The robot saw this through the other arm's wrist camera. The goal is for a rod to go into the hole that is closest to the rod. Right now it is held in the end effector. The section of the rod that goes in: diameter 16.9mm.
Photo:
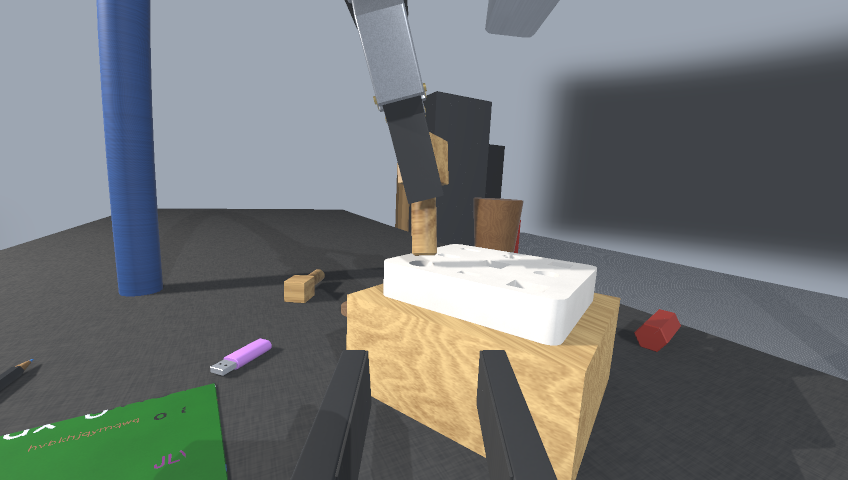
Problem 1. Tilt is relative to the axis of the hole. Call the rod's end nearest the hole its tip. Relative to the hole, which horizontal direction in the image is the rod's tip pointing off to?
Right

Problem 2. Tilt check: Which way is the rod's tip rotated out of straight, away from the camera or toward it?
The tip is rotated 13° toward the camera.

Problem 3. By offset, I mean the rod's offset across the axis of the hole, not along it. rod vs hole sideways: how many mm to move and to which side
2 mm, left

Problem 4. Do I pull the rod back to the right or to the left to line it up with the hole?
left
